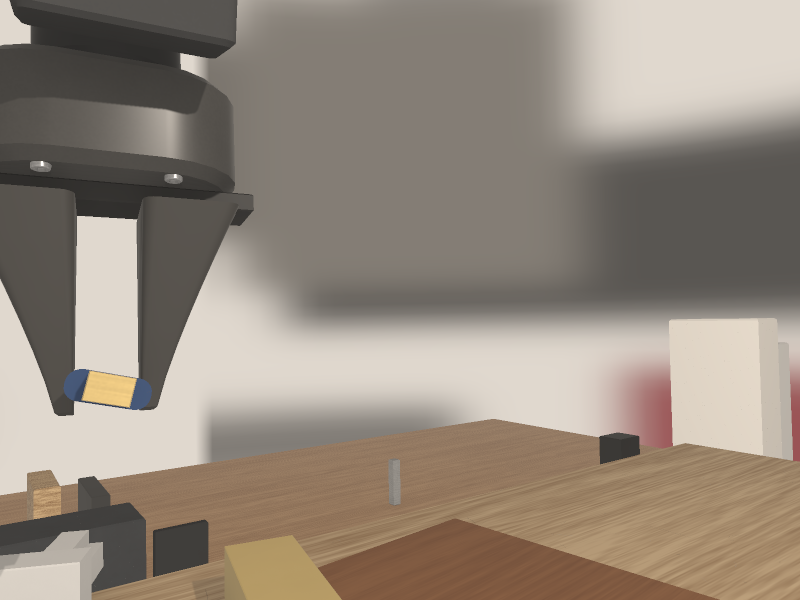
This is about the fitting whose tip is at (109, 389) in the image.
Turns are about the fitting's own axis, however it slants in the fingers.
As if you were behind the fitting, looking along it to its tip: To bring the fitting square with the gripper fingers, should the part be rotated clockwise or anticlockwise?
Clockwise
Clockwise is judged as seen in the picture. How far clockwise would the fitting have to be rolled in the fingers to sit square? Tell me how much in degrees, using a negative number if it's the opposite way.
-13
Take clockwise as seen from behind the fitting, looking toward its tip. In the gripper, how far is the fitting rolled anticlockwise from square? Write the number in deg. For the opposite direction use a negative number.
13
